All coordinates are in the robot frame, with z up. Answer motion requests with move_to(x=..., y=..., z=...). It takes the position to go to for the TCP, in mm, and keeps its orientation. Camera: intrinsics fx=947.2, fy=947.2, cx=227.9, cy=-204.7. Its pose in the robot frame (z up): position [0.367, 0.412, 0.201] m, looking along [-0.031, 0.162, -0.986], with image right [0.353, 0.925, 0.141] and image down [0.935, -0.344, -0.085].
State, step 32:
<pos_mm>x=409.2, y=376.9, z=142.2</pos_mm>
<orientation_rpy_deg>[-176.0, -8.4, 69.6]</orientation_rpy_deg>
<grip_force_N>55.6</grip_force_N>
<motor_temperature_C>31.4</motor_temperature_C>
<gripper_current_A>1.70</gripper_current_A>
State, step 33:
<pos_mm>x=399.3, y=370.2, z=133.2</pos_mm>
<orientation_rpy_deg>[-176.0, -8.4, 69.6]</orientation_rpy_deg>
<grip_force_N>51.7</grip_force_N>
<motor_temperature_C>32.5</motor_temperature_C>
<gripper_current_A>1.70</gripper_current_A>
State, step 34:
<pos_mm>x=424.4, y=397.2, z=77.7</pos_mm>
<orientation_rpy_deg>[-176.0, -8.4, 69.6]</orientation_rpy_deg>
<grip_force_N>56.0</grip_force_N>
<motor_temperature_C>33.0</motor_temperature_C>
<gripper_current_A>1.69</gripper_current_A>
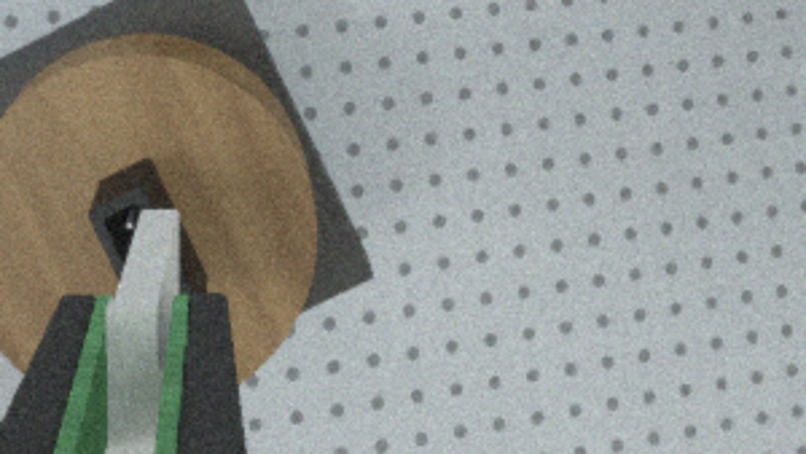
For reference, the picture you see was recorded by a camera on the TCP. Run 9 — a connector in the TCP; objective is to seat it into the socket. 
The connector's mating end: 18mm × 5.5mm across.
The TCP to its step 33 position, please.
move_to(x=399.3, y=370.2, z=133.2)
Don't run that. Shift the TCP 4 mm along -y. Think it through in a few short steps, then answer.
Now at x=424.4, y=397.2, z=77.7
Move by x=0.0, y=-4.0, z=0.0
x: 424.4 + 0.0 = 424.4
y: 397.2 - 4.0 = 393.2
z: 77.7 + 0.0 = 77.7
So: move_to(x=424.4, y=393.2, z=77.7)
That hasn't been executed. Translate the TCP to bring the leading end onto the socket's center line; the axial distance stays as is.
move_to(x=423.5, y=395.3, z=77.4)
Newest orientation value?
[-176.0, -8.4, 69.6]
